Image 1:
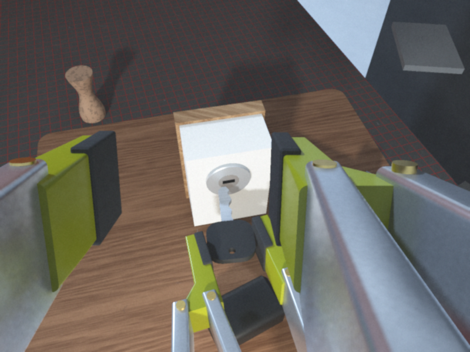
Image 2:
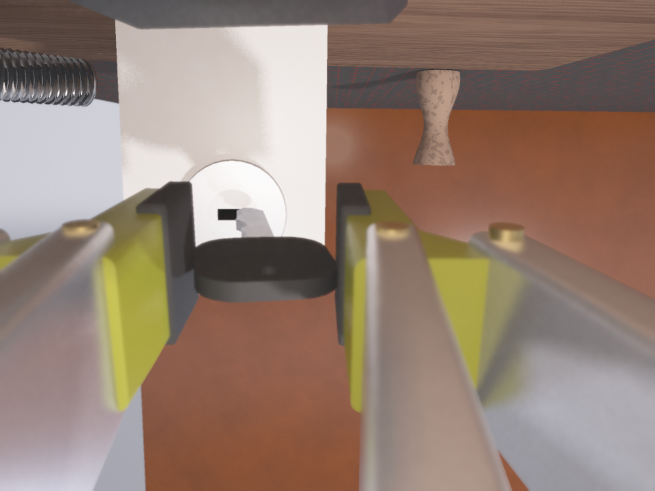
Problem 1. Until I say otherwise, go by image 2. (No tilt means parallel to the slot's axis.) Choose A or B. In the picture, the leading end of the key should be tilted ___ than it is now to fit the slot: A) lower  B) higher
A

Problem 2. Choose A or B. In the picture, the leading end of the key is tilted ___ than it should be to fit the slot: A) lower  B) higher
B

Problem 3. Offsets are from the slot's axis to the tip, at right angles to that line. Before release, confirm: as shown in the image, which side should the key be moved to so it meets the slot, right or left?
Left

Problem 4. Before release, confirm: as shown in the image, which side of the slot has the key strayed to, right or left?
Right

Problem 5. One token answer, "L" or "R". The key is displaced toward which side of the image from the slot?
R

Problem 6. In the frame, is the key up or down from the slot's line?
It's up from the line in the frame.

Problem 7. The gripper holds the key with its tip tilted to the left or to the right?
The tip is tilted to the left.
